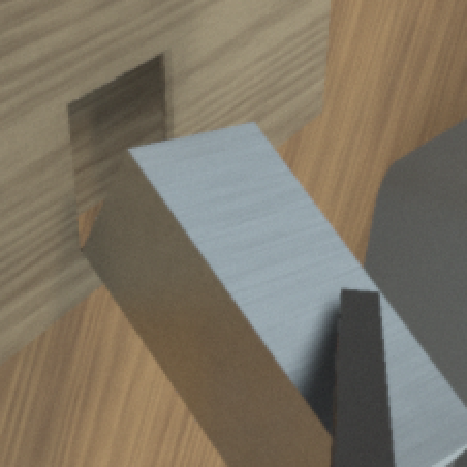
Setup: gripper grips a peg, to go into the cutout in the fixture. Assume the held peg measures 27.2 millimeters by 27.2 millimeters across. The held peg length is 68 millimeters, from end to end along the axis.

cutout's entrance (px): [127, 153]
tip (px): [167, 186]
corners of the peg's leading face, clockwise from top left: [127, 149], [254, 121], [199, 217], [81, 251]
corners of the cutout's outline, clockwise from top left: [71, 107], [168, 53], [172, 190], [84, 254]
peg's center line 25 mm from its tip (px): [245, 296]
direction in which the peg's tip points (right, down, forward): [-0.58, -0.80, 0.18]
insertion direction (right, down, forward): [-0.90, -0.33, 0.27]
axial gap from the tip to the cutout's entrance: 11.4 mm
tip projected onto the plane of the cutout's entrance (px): [113, 168]
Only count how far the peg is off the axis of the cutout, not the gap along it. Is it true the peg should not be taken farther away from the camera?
No
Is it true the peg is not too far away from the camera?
Yes
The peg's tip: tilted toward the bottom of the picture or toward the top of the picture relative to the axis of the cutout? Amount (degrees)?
33° up
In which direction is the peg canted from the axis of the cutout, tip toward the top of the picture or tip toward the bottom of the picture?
up
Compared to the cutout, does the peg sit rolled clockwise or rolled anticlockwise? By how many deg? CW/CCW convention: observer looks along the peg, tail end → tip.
2° clockwise
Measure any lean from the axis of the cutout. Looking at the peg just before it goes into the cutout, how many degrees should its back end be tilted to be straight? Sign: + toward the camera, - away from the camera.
-2°
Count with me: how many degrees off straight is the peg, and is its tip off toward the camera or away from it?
2 degrees, away from the camera.
